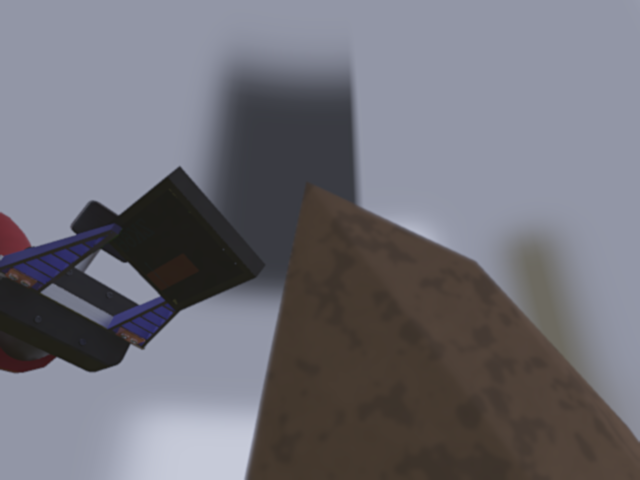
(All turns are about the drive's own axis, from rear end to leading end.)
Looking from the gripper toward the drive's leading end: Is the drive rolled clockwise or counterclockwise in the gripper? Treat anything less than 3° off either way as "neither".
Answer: counterclockwise

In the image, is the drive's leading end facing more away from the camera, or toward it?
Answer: toward
